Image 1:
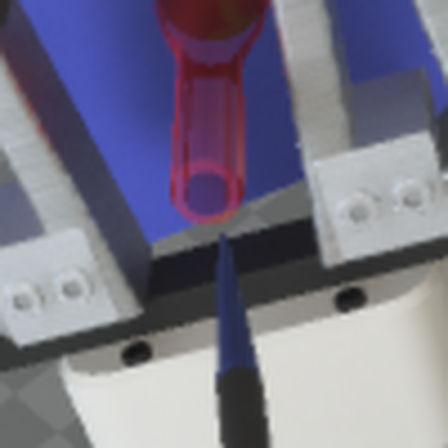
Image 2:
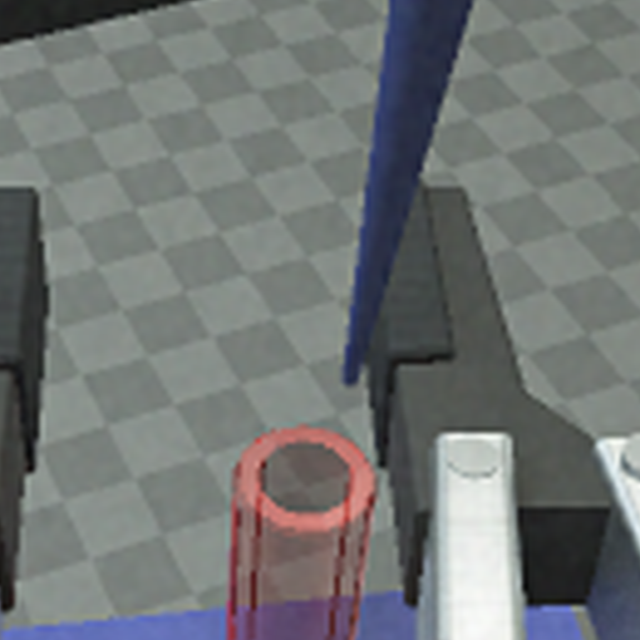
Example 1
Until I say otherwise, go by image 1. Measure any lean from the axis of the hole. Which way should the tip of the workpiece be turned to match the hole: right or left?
Right
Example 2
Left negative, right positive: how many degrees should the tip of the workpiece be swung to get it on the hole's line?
3°
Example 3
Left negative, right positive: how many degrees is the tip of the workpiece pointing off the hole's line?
-3°
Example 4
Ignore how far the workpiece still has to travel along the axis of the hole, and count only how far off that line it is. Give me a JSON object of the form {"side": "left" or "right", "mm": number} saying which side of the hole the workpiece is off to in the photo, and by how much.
{"side": "right", "mm": 2.2}
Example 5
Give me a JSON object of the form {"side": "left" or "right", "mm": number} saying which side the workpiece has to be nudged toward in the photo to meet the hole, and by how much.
{"side": "left", "mm": 2.2}
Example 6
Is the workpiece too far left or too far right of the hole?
right
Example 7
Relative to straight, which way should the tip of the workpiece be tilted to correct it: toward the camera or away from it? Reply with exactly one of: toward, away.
toward
